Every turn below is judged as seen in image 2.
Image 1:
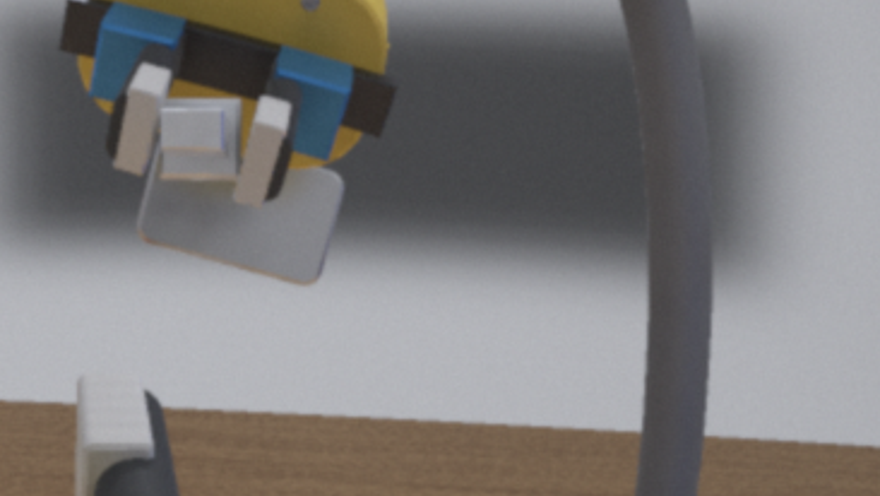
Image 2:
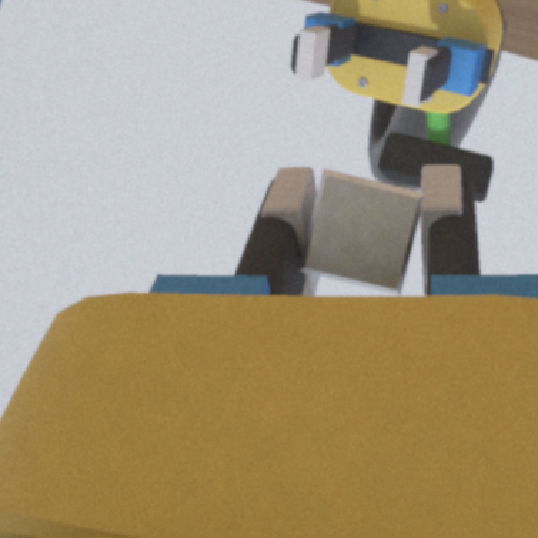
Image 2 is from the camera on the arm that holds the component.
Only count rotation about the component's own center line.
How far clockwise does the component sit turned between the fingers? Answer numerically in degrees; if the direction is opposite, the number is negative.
15
